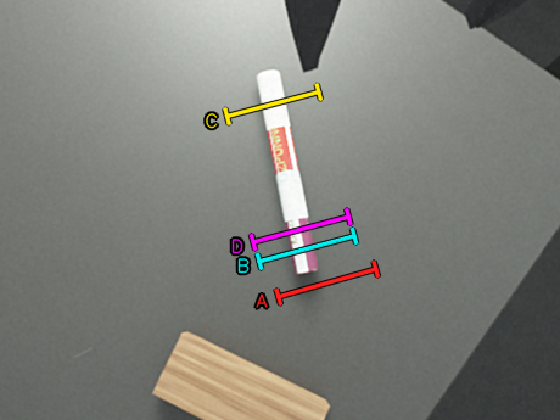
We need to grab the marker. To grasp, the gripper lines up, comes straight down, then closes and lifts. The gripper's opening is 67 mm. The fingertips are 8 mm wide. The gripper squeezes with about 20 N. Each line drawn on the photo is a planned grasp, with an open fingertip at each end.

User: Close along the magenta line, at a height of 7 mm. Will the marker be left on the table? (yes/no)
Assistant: no
